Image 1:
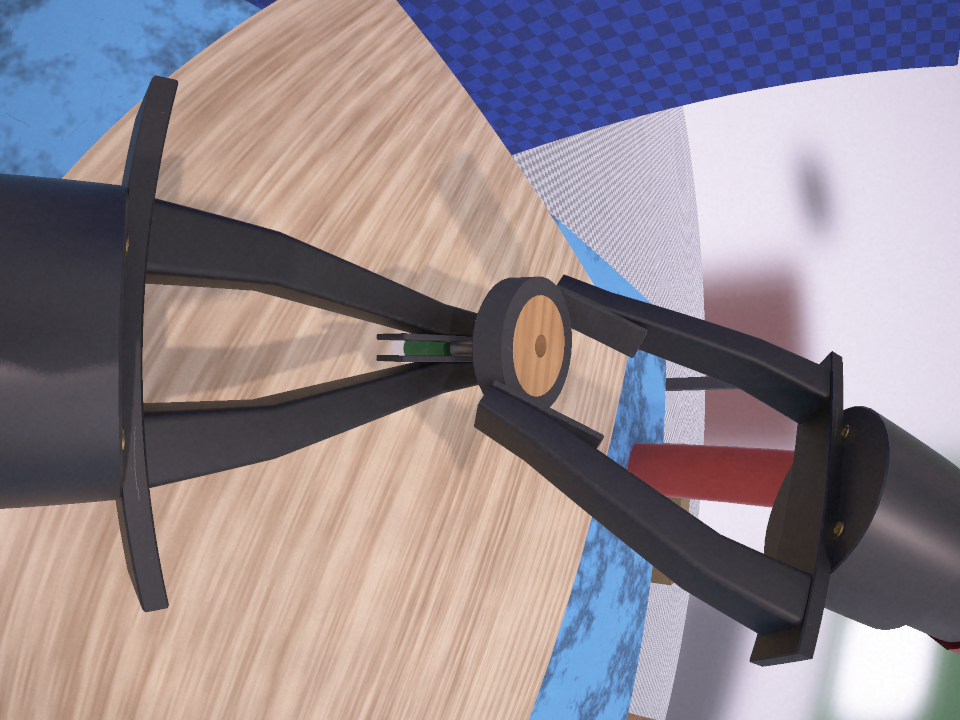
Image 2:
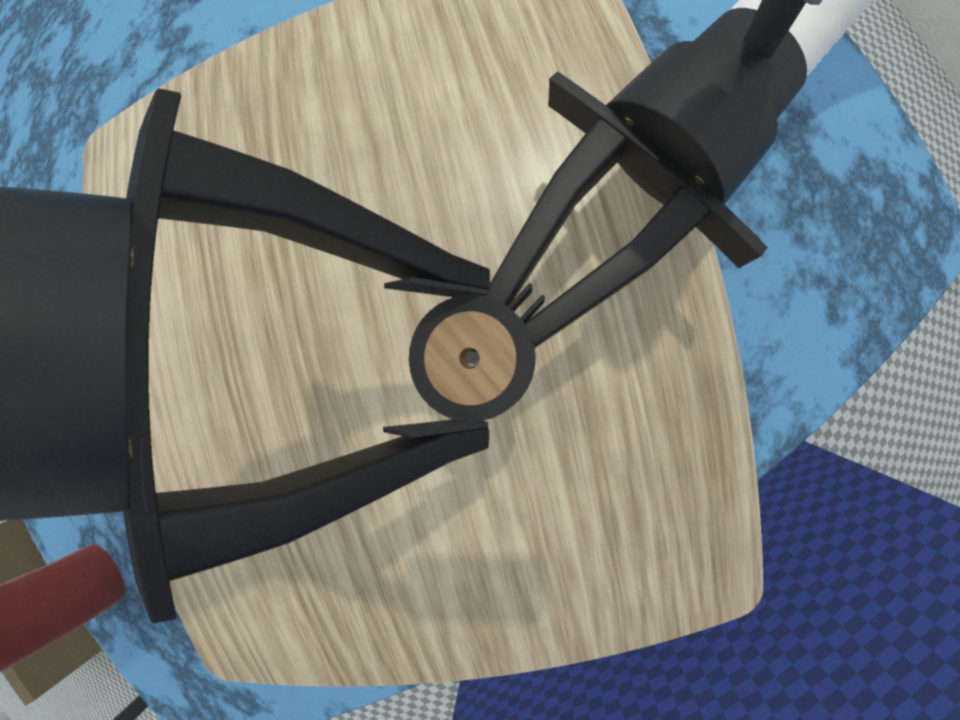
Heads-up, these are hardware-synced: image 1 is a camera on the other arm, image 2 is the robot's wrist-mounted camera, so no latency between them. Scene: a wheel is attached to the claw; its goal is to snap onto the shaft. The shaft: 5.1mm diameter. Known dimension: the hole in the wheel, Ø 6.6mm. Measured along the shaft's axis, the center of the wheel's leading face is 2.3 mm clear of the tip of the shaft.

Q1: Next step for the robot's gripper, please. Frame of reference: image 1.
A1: Swing the wheel's rear end 2.2° toward the top of the picture and 2.1° to the near side, pivoting on its leading end. Move the wheel 1.7 mm toward the bottom of the picture and 1.7 mm to the far side. Then push it straight on.
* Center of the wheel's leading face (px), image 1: (511, 344)
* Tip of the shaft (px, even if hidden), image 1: (509, 350)
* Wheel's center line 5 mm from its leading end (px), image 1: (526, 345)
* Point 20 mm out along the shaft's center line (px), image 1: (567, 351)
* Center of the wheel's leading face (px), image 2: (475, 358)
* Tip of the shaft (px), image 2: (469, 358)
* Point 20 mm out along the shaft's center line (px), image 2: (458, 358)
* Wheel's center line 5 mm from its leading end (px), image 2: (472, 358)
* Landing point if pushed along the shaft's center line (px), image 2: (476, 358)
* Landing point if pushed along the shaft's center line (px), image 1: (505, 344)
